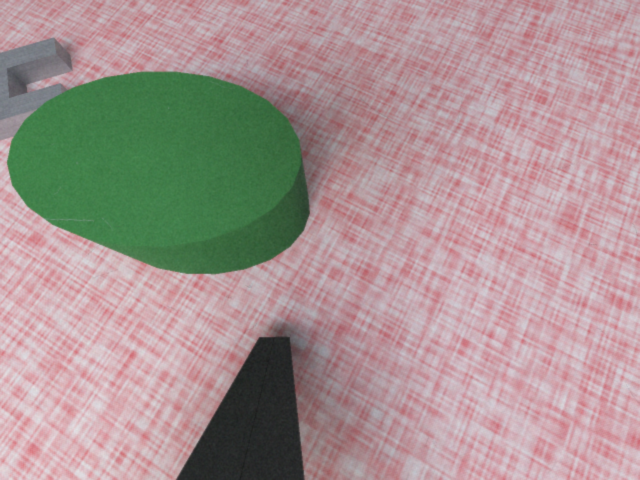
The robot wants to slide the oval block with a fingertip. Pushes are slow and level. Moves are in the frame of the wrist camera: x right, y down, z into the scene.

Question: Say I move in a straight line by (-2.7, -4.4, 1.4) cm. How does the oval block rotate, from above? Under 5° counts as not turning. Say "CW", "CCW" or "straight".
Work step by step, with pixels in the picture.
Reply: The push goes from (276, 347) to (217, 232).
In the picture, it goes mostly up.
The center of mass is at (180, 181). Projected to the push's height, it's at (197, 198).
The push's line passes through the center of mass.
Pushing up, through the center of mass, slides it with almost no turn.
Answer: straight

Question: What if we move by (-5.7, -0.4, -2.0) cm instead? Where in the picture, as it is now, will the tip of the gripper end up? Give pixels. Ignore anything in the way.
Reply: (91, 355)
